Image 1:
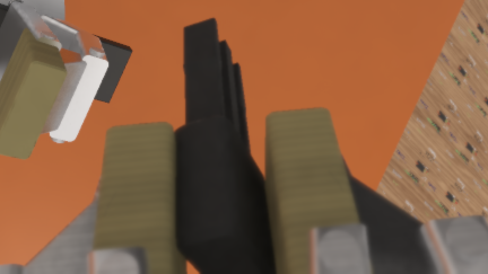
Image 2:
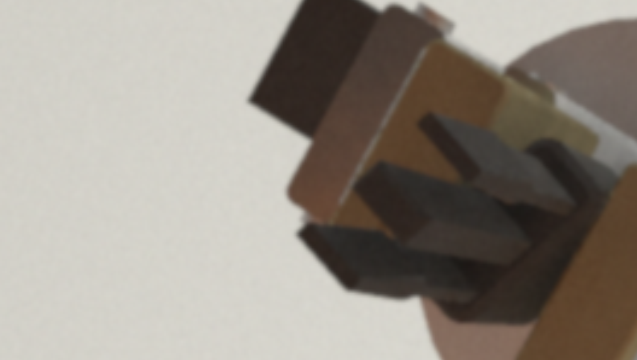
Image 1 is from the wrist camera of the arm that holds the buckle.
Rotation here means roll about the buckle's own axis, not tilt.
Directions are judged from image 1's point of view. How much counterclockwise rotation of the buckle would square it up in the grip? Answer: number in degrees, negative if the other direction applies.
-18

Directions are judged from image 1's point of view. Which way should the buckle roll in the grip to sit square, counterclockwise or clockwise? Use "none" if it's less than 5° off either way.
Clockwise

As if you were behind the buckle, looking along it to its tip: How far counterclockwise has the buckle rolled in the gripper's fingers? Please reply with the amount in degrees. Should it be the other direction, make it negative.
+18

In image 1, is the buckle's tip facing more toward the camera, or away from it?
Away
